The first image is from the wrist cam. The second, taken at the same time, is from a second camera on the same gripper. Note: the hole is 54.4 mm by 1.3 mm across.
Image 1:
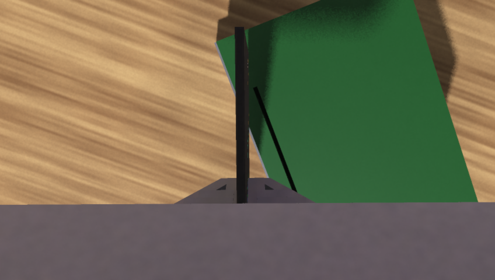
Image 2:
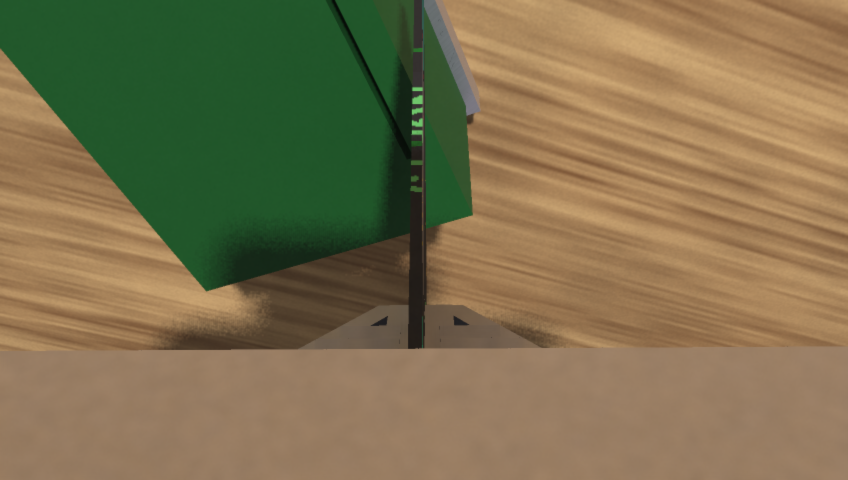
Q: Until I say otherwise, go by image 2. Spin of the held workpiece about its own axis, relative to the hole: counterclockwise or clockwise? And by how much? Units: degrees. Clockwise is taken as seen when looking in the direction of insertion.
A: clockwise, 21 deg
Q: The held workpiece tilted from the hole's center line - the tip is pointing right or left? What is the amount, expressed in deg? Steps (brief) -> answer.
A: Tip at (421, 89)
50 mm back along its center line: (420, 346)
If it were straight, that would be at (420, 345)
The difference has a component of 0.7 px right
At about 9.29 px/mm, that's 0.7 / 9.29 = 0.1 mm
Its tail end leans asin(0.1 / 50) = 0° that way
Answer: 0 deg
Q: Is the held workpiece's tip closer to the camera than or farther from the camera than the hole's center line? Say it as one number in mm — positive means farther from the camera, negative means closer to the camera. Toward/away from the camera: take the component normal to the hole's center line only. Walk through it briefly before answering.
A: Image 2: tip at (421, 89), hole at (342, 24)
Image 1: tip at (247, 148), hole at (287, 171)
Let g be the gap along the axis, d the offset away from image 2's camera, and s the offset to the right in image 2
s ≈ 12.7 mm
In image 2 it looks 7.2 mm out along the axis: 0.48 g + 0.87 d - 0.09 s = 7.2
In image 1 it looks -10.1 mm out along the axis: 0.24 g - 0.88 d - 0.42 s = -10.1
Solving: g = 5.1 mm, d = 6.8 mm
Answer: 6.8
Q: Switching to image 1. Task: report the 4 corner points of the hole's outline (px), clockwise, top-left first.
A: (254, 91), (258, 89), (318, 247), (314, 249)
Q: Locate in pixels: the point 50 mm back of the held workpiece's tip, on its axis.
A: (245, 195)
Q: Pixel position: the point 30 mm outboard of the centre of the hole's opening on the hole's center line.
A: (297, 199)
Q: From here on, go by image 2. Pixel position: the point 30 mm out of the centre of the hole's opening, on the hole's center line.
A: (324, 144)
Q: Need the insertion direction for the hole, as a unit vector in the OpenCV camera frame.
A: [0.00, -0.69, 0.73]
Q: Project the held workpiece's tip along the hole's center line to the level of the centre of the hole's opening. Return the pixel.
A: (421, 71)
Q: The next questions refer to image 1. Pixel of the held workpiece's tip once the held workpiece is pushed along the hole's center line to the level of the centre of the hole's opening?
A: (247, 145)
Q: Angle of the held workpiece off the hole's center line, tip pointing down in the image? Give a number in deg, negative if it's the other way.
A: 0
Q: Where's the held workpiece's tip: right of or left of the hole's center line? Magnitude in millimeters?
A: left, 11.9 mm
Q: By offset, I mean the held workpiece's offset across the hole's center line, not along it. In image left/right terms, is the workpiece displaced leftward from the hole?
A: Yes
